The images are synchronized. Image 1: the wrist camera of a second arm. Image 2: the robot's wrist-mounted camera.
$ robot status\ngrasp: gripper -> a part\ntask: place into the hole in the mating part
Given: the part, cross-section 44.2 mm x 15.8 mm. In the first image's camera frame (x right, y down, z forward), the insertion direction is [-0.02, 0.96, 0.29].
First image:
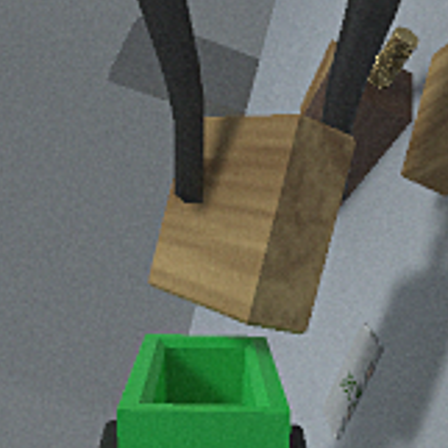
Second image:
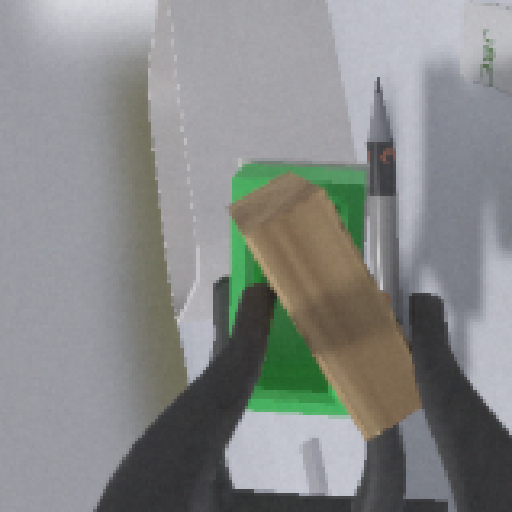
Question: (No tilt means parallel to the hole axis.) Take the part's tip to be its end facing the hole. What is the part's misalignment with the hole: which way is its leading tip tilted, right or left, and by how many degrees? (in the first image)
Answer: Left, 12.7 degrees
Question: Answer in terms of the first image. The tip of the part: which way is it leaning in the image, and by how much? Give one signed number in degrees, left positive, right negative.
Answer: 12.7°
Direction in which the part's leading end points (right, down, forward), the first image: [-0.24, 0.95, 0.19]
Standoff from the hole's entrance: 0.0108 m
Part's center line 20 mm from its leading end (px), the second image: [321, 292]
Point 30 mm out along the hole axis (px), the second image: [282, 348]
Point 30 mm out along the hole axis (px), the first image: [207, 228]
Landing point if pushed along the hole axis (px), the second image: [308, 260]
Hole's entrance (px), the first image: [205, 366]
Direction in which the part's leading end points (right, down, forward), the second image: [-0.20, -0.15, 0.97]
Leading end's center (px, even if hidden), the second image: [305, 273]
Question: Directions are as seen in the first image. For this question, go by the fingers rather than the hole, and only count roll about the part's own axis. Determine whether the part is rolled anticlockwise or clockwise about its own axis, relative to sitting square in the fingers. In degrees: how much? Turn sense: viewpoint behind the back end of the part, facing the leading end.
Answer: 32.1° anticlockwise
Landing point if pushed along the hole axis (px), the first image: [218, 353]
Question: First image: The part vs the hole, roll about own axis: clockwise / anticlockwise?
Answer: Anticlockwise
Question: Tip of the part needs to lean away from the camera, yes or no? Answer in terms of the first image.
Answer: Yes
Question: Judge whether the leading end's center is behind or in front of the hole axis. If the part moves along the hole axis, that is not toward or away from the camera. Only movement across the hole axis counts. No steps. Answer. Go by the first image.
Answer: Behind
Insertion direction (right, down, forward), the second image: [0.02, -0.24, 0.97]
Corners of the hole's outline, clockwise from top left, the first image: [165, 339], [245, 340], [258, 402], [150, 400]
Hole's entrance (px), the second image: [293, 302]
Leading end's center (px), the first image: [219, 308]
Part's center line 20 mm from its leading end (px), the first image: [241, 223]
